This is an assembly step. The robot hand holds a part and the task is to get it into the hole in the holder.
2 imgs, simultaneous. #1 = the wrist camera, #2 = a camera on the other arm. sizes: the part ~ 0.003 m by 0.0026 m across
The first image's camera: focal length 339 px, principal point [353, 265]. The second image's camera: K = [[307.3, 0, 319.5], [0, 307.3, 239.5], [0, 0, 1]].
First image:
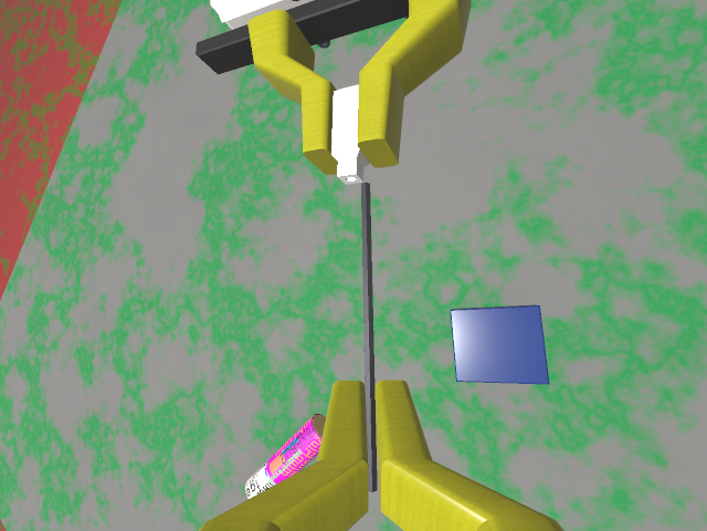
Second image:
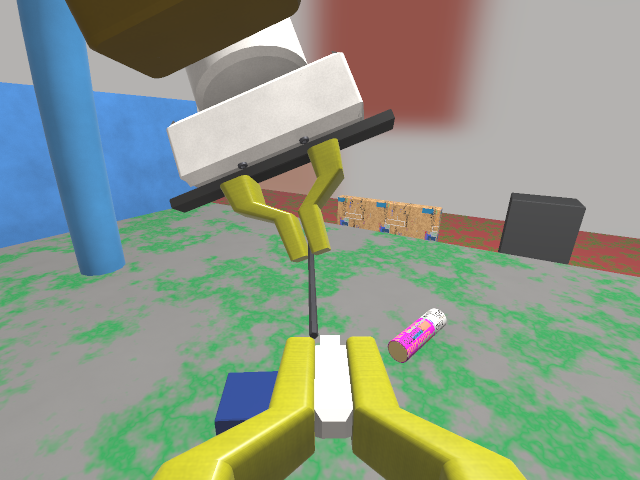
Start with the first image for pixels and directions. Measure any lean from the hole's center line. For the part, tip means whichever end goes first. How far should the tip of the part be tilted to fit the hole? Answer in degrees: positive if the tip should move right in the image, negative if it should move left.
+2°
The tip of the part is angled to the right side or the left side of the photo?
It is angled to the left side.
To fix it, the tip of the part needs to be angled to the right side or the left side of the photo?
It needs to be angled to the right side.
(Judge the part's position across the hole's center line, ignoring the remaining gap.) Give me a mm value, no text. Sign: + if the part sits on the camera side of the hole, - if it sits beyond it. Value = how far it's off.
2.6
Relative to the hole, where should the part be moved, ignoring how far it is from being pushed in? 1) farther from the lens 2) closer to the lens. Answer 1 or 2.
1
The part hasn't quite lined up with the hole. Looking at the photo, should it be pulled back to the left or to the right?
It should be pulled back to the left.
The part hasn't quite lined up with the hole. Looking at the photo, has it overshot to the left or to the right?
It has overshot to the right.
